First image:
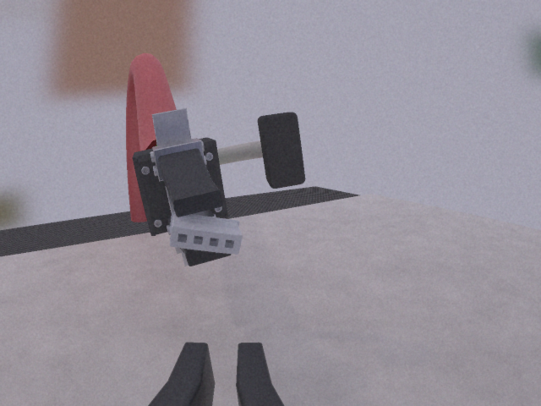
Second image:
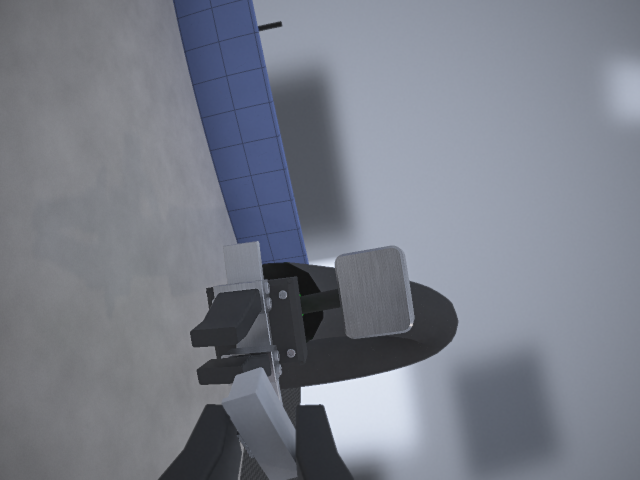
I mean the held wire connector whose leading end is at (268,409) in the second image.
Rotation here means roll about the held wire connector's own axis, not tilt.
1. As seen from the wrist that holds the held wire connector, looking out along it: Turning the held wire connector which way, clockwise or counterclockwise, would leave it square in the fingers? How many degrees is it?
20 degrees clockwise
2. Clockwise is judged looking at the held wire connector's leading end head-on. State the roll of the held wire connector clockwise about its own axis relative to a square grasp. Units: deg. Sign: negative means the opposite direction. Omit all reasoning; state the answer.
20
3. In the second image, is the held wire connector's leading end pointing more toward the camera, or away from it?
away
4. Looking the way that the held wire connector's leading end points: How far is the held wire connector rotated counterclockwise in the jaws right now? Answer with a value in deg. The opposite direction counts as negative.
20
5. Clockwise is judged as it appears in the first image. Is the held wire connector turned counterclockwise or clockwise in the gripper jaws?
clockwise
